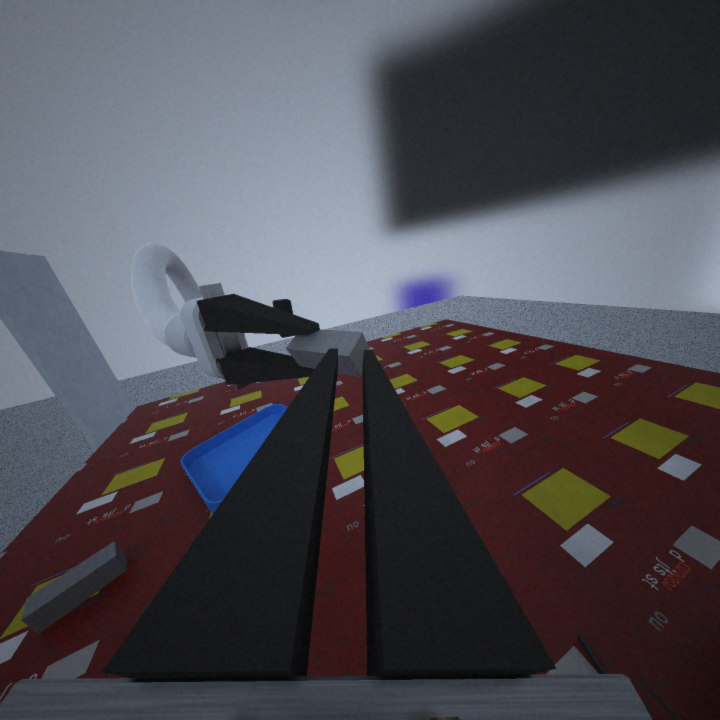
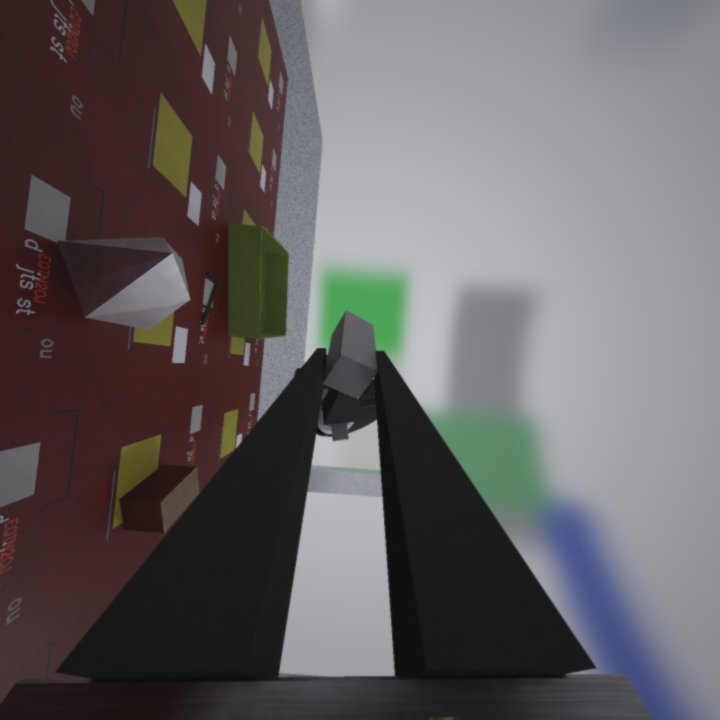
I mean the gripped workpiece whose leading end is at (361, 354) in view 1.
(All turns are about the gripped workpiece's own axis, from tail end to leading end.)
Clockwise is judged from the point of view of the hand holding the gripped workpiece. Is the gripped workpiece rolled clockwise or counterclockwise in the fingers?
clockwise
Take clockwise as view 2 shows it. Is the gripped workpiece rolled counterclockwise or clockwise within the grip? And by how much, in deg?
26.8 degrees clockwise
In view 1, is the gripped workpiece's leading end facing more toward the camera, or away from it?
toward
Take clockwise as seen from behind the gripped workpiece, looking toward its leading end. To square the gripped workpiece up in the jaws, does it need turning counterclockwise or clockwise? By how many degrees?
26.8 degrees counterclockwise
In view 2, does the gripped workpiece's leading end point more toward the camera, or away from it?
away
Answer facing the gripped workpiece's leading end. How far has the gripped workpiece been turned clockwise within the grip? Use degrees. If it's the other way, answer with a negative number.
-26.8
